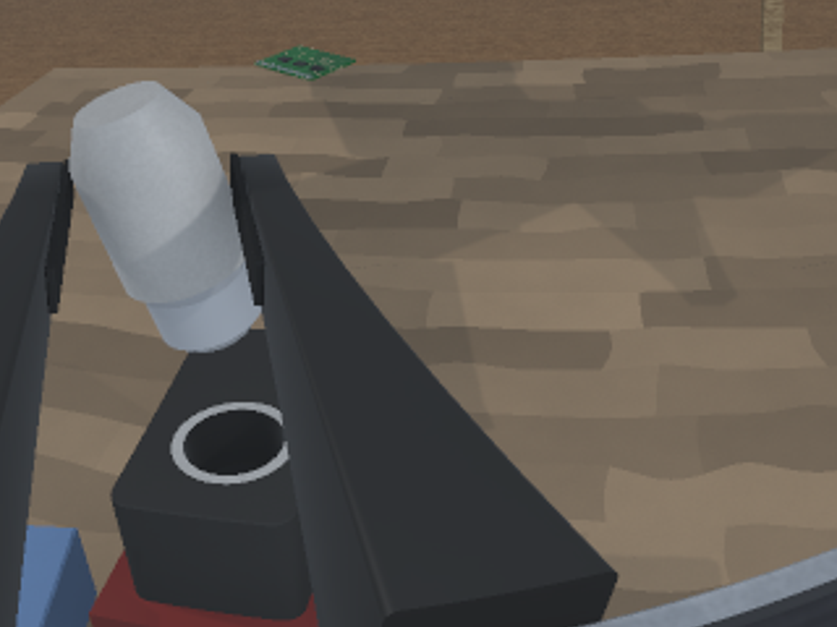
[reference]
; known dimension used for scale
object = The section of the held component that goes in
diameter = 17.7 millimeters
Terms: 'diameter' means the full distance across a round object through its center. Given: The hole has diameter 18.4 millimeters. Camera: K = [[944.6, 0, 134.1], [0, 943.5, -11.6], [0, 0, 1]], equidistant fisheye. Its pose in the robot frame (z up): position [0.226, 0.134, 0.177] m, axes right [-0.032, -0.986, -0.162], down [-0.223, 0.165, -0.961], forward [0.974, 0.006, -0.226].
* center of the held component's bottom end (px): (217, 327)
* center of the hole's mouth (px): (233, 441)
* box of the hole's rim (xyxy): [183, 409, 285, 475]
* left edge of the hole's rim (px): (183, 448)
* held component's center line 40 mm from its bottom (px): (124, 120)
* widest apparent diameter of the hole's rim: 103 px
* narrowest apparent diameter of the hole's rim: 65 px
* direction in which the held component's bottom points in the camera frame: [0.38, 0.90, 0.21]
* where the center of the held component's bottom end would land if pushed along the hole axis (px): (235, 441)
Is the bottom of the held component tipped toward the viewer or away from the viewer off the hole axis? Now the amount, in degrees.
0 degrees
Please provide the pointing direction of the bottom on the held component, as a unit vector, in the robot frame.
[-0.01, -0.22, -0.97]
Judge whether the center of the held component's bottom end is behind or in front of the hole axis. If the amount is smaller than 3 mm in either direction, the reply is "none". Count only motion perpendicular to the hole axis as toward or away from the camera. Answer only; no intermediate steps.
none
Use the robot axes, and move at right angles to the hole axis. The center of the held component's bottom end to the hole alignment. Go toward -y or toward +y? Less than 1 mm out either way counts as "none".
none
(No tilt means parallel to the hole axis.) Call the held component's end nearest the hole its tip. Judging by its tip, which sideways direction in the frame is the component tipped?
Right
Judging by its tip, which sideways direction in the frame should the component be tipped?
Left
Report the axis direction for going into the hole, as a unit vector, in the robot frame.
[0.00, 0.00, -1.00]
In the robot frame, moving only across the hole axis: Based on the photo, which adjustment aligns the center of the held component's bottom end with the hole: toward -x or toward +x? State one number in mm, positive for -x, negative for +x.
0
